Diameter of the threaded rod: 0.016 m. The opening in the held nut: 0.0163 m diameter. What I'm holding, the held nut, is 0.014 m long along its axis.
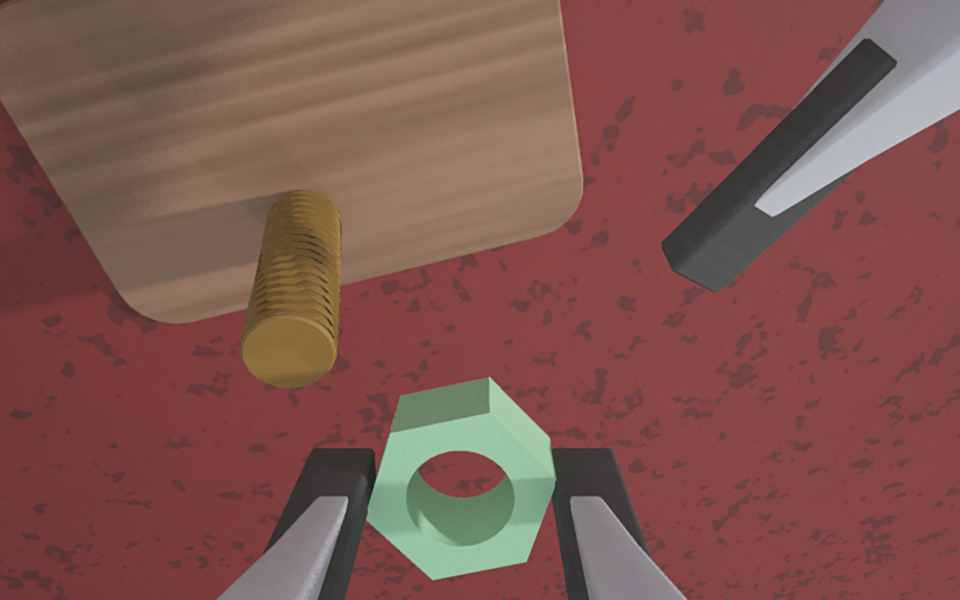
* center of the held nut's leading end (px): [462, 454]
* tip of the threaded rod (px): [288, 354]
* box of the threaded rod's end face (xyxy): [242, 319, 333, 387]
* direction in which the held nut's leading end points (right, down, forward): [0.00, -0.28, 0.96]
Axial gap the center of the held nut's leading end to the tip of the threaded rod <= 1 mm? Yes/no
no
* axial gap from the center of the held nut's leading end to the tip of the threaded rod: 12.1 mm
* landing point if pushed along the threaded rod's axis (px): [455, 405]
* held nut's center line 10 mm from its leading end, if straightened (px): [470, 502]
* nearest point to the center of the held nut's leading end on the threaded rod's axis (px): [281, 404]
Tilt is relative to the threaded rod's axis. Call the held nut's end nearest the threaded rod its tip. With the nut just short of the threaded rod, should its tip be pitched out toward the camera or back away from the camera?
Out toward the camera
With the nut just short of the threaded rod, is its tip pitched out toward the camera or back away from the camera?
Back away from the camera
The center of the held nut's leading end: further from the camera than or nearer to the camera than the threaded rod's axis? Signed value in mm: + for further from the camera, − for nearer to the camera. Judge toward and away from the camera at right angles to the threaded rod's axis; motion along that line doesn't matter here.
13.1
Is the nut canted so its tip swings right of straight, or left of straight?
Right
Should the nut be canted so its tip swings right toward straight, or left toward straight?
Left
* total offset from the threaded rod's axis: 31.1 mm
